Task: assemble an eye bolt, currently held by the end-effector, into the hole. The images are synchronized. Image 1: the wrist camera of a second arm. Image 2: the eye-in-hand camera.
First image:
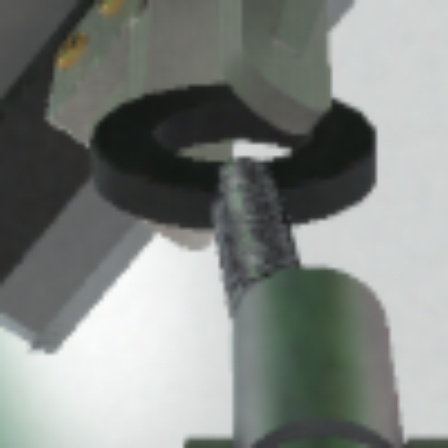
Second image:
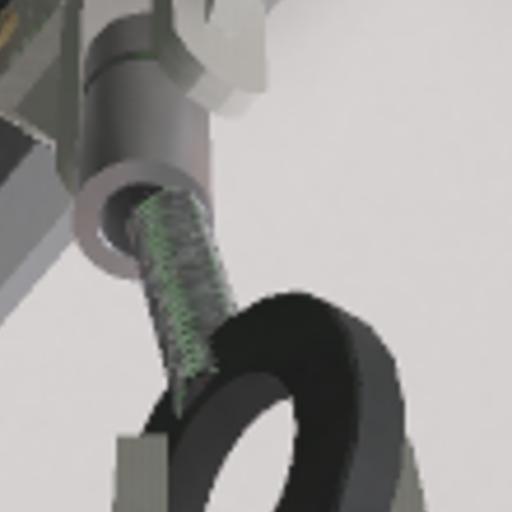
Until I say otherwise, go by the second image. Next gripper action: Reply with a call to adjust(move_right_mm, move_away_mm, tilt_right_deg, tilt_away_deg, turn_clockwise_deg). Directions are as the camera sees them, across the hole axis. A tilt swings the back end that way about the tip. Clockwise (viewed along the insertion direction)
adjust(-1.8, 1.9, -9, -1, 0)
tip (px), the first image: (271, 312)
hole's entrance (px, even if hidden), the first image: (310, 332)
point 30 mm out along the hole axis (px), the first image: (294, 117)
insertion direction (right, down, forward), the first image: [0.00, 0.37, -0.93]
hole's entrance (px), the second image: (142, 221)
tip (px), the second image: (166, 220)
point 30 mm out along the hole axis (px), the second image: (137, 485)
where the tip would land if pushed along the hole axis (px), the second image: (166, 199)
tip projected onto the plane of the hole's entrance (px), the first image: (272, 336)
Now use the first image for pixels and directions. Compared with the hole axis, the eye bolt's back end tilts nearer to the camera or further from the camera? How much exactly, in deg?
8° further
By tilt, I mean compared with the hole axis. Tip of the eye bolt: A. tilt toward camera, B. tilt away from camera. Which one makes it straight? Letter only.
B
